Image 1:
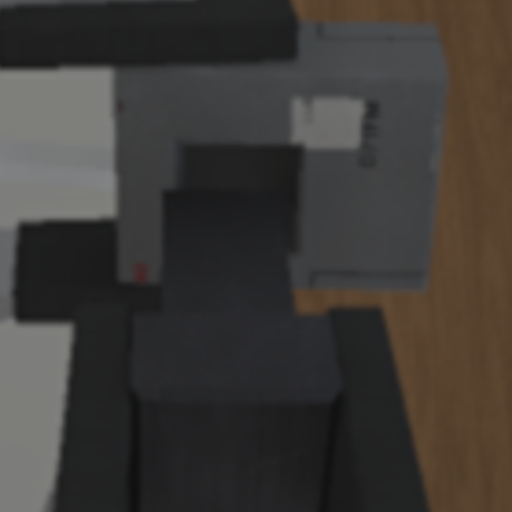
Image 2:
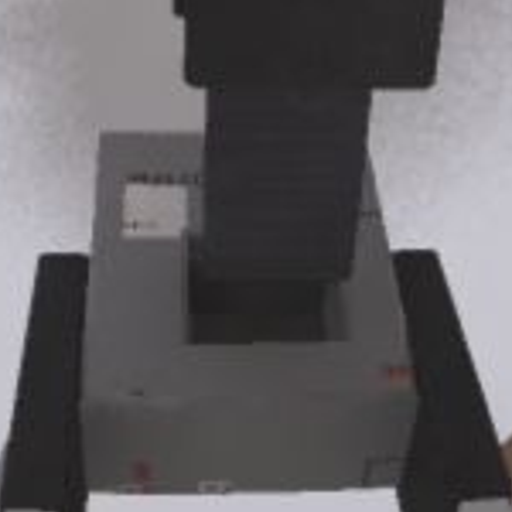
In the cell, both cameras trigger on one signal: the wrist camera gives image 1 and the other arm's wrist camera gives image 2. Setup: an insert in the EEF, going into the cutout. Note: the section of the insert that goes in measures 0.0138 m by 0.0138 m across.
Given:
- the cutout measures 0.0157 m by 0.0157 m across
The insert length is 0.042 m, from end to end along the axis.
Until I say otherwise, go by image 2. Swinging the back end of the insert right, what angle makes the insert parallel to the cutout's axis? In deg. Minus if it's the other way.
0
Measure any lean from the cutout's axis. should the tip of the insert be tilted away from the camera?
yes
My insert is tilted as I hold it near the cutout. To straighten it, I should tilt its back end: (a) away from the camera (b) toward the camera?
b
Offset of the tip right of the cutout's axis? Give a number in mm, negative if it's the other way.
0.5
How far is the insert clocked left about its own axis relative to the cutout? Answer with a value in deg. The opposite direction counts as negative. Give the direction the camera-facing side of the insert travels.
2
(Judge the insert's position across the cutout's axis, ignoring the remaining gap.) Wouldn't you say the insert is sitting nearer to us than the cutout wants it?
Yes
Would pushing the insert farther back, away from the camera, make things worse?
No
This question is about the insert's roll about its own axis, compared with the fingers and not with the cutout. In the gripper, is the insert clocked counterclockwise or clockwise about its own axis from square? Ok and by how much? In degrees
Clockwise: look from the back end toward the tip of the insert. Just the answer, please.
0°
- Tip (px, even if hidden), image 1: (218, 234)
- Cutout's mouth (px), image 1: (236, 200)
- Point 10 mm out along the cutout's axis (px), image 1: (232, 243)
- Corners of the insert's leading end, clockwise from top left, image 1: (169, 190), (271, 192), (265, 276), (167, 275)
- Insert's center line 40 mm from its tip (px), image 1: (231, 457)
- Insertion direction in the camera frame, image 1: [0.10, -0.34, 0.93]
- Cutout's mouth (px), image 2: (265, 282)
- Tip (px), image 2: (273, 240)
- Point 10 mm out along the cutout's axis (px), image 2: (270, 211)
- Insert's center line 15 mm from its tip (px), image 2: (281, 110)
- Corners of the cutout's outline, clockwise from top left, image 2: (187, 230), (333, 228), (349, 336), (189, 339)
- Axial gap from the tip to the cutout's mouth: 7.8 mm
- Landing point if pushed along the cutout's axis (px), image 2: (269, 294)
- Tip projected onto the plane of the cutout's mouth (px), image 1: (221, 202)
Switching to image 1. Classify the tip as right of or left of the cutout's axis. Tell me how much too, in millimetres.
Left, 1.8 mm
